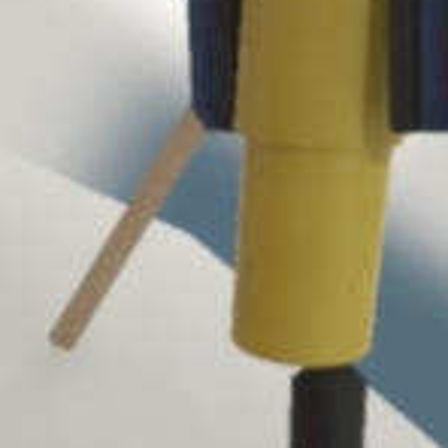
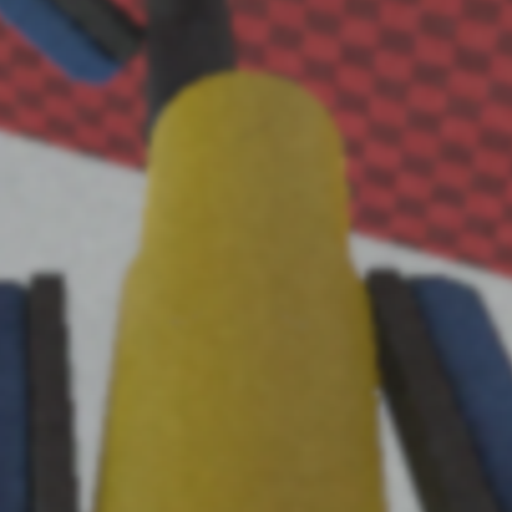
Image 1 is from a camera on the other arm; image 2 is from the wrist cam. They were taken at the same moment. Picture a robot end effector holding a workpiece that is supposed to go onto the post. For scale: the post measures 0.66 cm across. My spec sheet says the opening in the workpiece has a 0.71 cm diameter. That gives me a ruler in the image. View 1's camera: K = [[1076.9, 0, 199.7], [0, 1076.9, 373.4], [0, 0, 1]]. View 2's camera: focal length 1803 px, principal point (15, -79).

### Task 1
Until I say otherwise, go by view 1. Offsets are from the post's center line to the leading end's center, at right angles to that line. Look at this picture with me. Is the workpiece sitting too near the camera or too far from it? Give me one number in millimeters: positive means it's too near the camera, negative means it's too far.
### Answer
-1.7 mm

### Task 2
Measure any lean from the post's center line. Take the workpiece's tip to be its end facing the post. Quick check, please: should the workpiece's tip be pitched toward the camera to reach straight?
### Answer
Yes

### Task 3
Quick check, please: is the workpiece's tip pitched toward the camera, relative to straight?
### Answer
No

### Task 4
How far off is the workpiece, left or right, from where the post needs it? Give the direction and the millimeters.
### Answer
2.7 mm left

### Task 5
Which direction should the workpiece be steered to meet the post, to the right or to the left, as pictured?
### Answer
It should be steered to the right.

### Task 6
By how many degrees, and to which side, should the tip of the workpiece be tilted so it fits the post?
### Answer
3° to the right

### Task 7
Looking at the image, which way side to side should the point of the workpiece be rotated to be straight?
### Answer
Right

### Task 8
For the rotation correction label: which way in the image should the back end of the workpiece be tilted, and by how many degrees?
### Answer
Left, 3°
